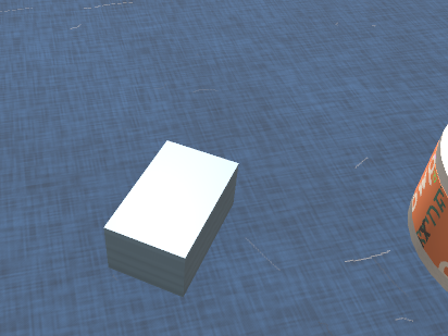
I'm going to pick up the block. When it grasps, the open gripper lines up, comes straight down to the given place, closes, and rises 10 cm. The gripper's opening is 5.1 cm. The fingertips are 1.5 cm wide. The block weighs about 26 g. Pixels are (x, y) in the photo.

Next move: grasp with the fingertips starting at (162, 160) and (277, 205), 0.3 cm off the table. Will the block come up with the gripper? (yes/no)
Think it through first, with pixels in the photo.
Way in: clear.
The fingers overlap it by 1.9 cm from their tips.
They only catch its edge, so the first finger pushes it aside.
Answer: no
